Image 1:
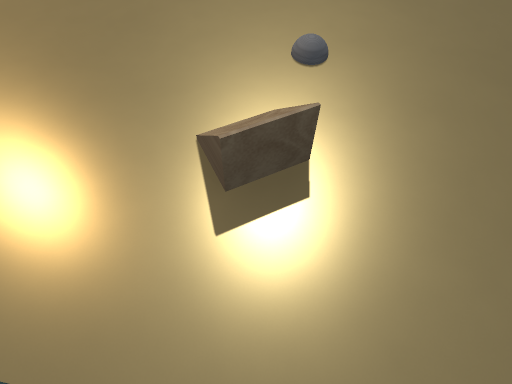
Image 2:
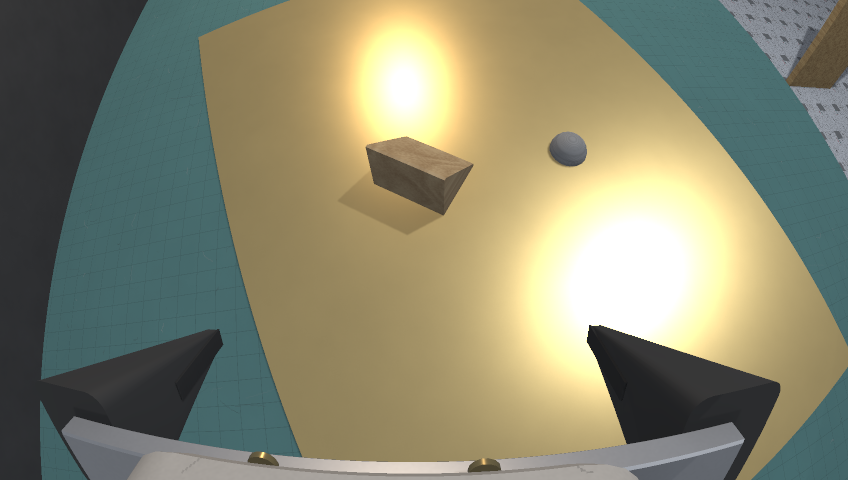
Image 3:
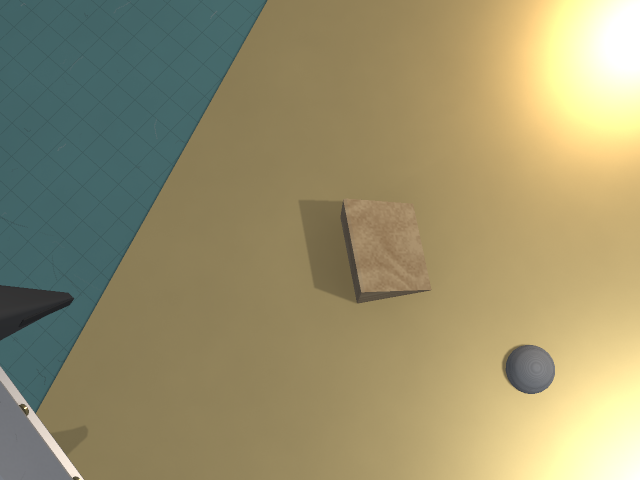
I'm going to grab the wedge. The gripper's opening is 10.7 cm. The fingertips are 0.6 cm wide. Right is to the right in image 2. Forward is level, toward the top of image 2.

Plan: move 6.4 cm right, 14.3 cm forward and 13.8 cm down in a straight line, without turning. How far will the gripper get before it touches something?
About 18.2 cm
